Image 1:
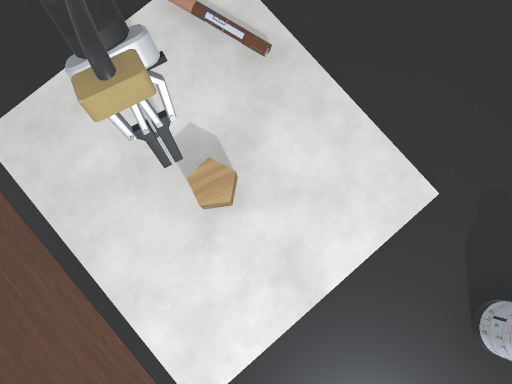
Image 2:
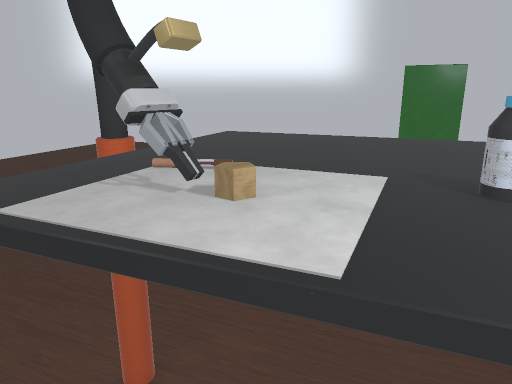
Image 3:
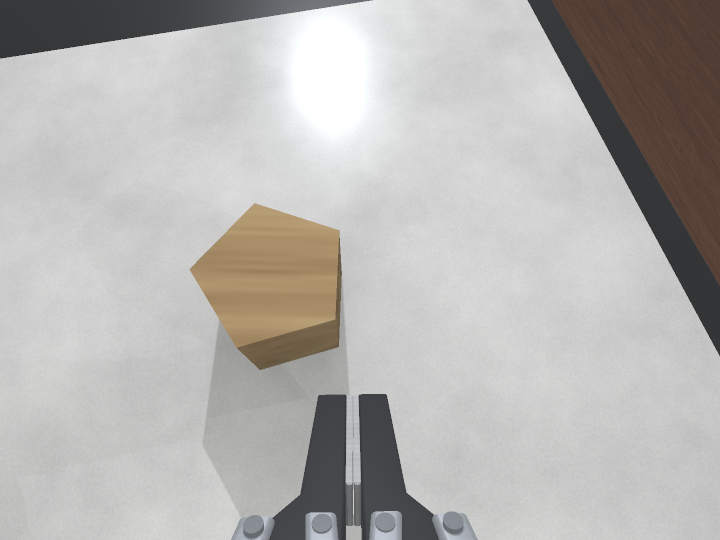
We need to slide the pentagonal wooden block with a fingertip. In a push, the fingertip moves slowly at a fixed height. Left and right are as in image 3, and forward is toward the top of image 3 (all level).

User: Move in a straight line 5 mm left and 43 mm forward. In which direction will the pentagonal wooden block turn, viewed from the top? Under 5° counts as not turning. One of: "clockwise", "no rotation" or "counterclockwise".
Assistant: counterclockwise
